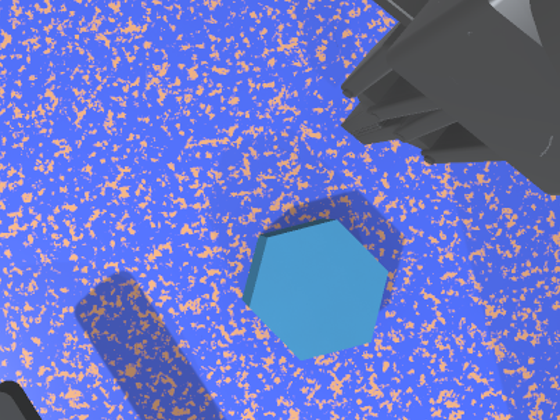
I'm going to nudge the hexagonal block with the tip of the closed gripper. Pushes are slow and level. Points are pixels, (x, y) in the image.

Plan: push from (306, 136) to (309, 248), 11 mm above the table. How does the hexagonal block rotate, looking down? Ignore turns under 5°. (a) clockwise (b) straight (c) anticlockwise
b

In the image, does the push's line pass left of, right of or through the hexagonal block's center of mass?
Through it

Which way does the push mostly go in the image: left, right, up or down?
down
